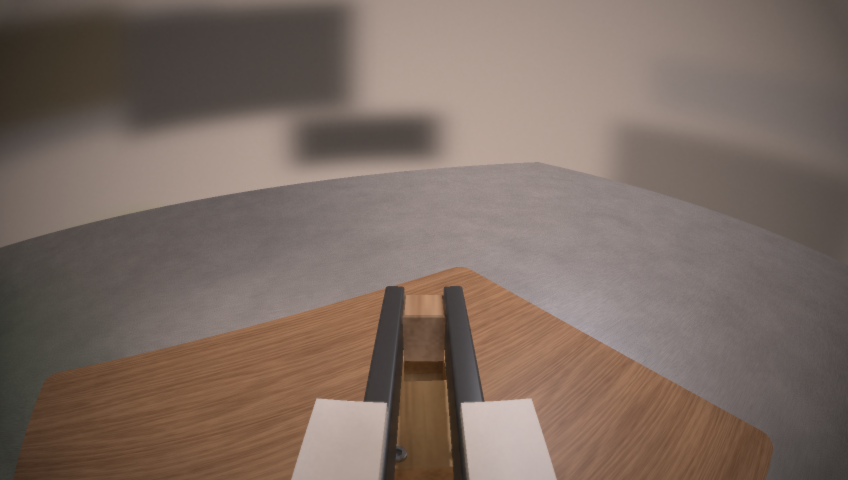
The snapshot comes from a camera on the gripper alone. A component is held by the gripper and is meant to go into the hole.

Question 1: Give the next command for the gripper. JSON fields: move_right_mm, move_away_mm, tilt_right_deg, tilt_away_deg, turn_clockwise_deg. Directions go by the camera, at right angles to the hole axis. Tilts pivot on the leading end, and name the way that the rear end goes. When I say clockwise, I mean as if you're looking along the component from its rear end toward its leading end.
{"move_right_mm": 0.3, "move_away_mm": -1.0, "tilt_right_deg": 0, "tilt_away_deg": 0, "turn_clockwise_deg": -2}
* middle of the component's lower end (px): [424, 350]
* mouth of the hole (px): [424, 366]
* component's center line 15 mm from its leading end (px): [424, 322]
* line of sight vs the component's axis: 50°
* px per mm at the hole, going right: 2.3
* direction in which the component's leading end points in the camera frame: [0.00, 0.93, 0.36]
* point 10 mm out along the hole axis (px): [424, 349]
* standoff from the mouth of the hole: 9.0 mm
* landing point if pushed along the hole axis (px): [424, 365]
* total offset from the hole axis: 1.1 mm
